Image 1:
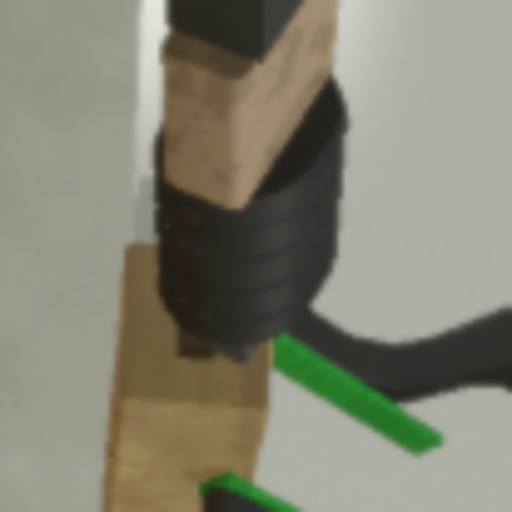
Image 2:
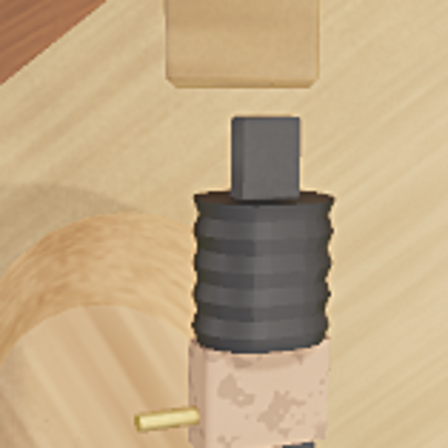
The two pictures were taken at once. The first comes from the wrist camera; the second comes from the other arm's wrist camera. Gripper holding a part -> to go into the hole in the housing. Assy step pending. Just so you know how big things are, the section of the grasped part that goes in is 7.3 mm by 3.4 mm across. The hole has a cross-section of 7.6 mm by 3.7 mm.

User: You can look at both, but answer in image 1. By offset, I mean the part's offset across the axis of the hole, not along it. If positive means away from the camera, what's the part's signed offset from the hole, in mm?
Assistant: -2.3 mm

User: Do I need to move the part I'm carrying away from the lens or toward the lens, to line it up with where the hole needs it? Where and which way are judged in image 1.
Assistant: I need to move it away from the lens.

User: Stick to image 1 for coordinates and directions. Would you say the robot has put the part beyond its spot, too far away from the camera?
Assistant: No

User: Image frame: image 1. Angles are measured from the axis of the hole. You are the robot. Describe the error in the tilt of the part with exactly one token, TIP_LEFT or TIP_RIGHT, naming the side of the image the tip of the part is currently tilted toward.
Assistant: TIP_RIGHT

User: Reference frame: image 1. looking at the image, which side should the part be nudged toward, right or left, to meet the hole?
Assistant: left

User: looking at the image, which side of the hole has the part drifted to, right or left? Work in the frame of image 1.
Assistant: right

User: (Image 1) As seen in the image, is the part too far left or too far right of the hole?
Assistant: Too far right

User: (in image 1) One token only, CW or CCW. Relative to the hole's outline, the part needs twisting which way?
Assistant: CCW

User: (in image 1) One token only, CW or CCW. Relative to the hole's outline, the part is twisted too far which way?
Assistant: CW

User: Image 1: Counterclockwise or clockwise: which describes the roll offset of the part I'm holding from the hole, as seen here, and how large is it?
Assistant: Clockwise, 26°.
